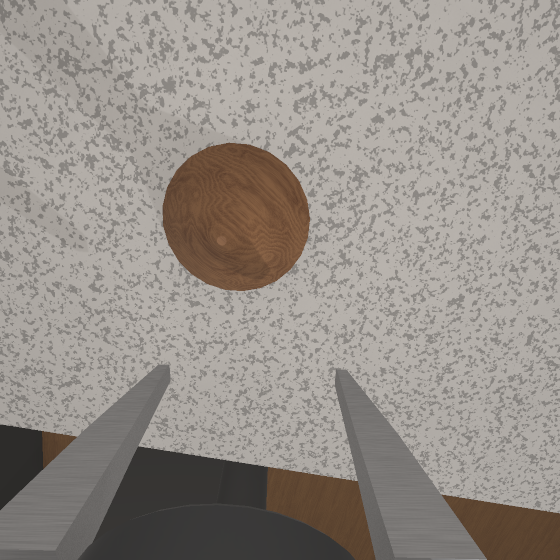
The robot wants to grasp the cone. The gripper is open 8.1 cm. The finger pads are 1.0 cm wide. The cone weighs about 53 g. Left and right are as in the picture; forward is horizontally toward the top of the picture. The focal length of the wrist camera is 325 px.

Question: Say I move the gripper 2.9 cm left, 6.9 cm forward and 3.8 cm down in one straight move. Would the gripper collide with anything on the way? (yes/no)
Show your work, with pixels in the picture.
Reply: Path of the gripper's tip: [252, 374] to [201, 220]
Height above the table: 4.5 cm to 0.7 cm
After 6.9 cm, a finger hits the cone at [287, 241].
Answer: yes
